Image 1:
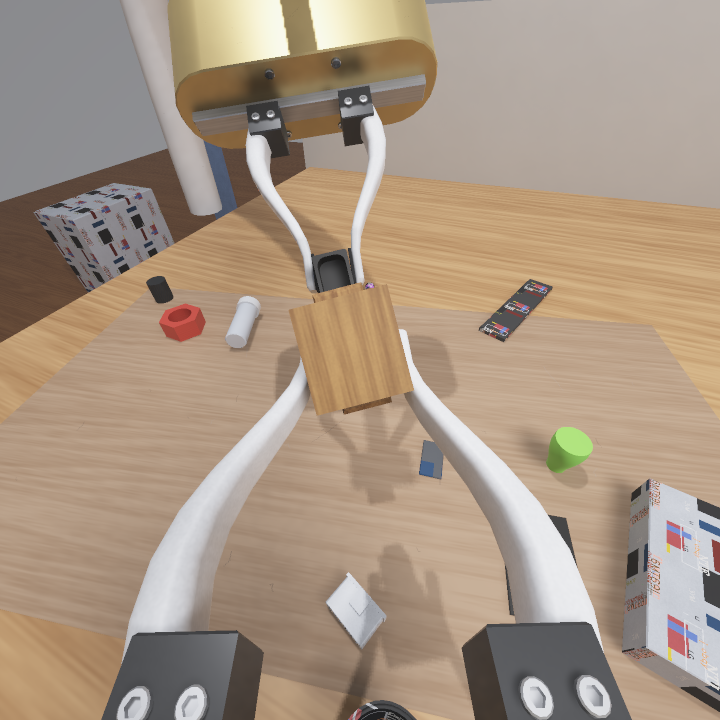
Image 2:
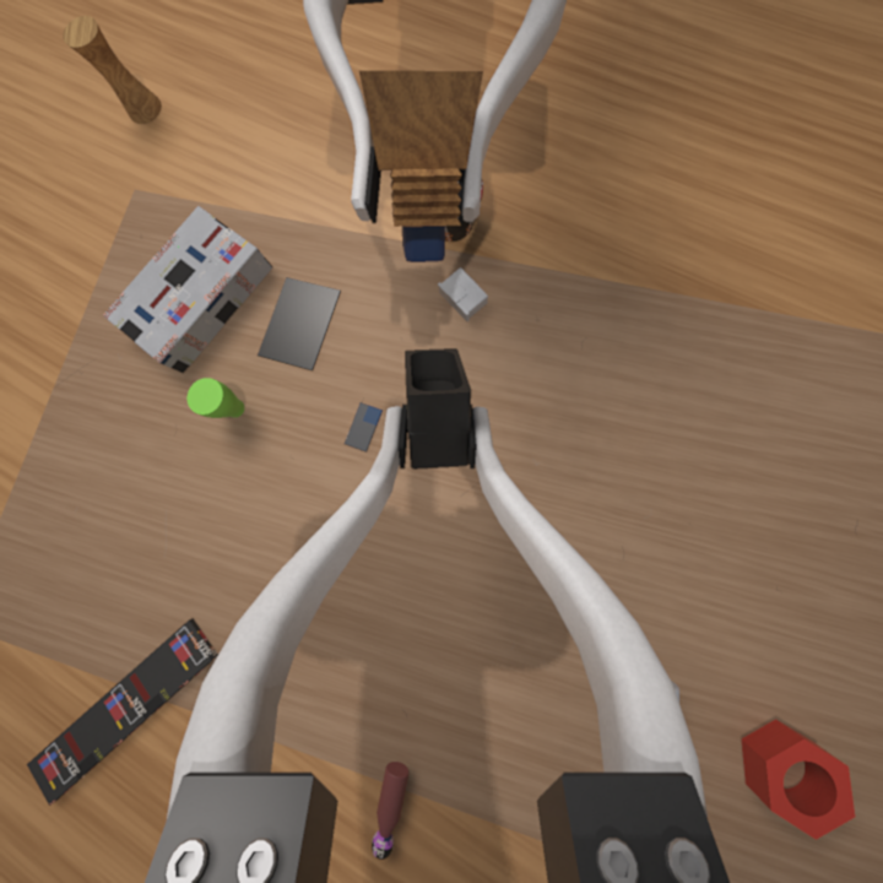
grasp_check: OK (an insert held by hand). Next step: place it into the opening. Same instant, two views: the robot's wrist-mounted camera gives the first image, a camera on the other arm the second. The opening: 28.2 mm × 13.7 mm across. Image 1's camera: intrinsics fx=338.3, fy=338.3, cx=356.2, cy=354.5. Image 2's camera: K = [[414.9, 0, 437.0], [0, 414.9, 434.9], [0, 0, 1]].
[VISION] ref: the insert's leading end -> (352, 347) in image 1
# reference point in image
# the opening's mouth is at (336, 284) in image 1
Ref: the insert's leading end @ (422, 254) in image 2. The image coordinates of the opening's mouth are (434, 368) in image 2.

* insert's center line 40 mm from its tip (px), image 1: (351, 350)
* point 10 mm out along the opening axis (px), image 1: (335, 280)
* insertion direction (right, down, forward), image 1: [0.00, -0.04, 1.00]
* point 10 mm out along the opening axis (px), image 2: (434, 334)
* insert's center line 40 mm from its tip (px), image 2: (417, 91)
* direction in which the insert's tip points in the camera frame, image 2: [0.01, 0.84, 0.54]
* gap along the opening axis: 25 mm
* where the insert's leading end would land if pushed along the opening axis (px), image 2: (425, 333)
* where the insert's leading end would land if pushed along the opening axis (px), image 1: (353, 347)

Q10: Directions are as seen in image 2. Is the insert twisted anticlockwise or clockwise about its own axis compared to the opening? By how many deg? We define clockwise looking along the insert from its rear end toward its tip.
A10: anticlockwise, 1.4°

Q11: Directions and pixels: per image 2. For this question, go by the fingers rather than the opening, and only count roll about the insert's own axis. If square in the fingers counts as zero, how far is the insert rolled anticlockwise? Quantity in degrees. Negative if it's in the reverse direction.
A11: 13.4

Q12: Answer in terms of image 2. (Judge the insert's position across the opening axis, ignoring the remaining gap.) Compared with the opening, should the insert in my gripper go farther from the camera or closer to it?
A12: It should go closer to the camera.

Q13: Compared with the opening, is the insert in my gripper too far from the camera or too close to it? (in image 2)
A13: It's too far from the camera.

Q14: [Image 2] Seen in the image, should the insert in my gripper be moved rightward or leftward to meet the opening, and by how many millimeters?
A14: Rightward, 3 mm

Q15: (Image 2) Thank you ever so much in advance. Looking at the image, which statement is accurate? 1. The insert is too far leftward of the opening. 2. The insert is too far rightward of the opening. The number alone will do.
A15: 1
